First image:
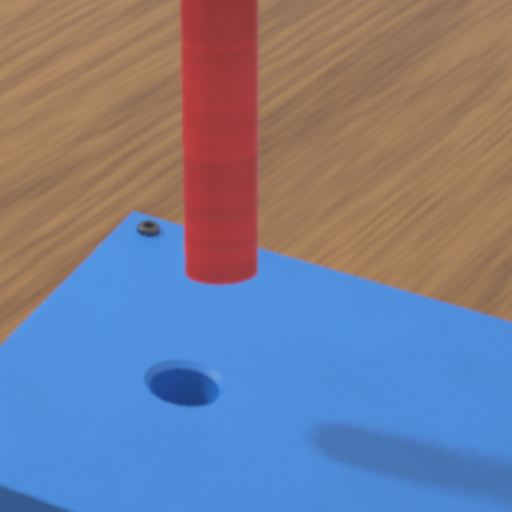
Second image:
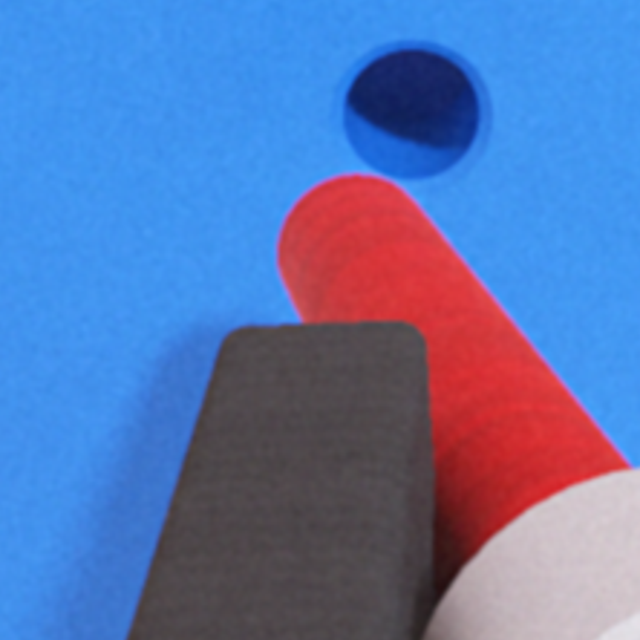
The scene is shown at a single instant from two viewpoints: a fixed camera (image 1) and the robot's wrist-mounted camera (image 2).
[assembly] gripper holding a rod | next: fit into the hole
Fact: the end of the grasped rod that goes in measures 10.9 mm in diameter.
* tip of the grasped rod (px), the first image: [221, 271]
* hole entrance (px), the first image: [185, 382]
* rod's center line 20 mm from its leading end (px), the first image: [220, 145]
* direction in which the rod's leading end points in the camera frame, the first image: [0.10, 0.91, 0.41]
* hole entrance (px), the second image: [411, 118]
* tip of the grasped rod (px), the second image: [353, 249]
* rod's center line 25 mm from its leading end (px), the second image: [422, 356]
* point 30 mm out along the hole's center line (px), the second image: [415, 254]
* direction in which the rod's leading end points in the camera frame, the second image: [-0.25, -0.09, 0.96]
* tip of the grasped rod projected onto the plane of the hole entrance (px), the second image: [358, 143]
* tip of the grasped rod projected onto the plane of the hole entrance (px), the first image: [202, 398]
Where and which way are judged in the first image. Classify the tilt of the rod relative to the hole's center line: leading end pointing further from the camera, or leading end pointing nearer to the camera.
nearer
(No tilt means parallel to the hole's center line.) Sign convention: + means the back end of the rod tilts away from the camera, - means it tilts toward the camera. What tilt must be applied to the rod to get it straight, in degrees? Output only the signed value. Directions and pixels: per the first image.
-9
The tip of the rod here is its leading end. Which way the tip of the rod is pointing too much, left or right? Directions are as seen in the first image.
It points too much to the right.
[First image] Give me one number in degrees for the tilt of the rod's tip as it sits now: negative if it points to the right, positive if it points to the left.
-8°
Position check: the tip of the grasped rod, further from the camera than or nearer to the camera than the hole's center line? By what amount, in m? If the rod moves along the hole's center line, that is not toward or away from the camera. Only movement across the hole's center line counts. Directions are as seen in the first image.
0.0037 m nearer
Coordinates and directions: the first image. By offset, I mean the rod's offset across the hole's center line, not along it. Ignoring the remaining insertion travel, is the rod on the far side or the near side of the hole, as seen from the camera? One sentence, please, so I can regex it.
It is on the near side.
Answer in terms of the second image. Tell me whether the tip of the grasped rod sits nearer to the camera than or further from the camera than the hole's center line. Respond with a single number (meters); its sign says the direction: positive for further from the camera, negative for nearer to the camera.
0.0021
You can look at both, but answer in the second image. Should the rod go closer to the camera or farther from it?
Closer
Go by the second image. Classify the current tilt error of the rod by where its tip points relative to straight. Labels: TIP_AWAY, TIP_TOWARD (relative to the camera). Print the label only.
TIP_AWAY
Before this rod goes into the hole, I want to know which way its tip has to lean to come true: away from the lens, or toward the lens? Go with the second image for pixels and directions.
Toward the lens
